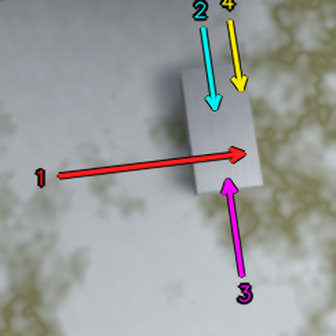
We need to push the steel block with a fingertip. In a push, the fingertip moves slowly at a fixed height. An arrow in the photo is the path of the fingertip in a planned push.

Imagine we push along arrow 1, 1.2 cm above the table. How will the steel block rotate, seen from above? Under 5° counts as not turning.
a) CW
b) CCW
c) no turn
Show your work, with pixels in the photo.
The push goes from (60, 175) to (242, 153).
In the photo, it goes mostly right.
The center of mass is at (218, 131).
The push's line passes below the center of mass.
Pushing right, below the center of mass, turns it counterclockwise.
Answer: b
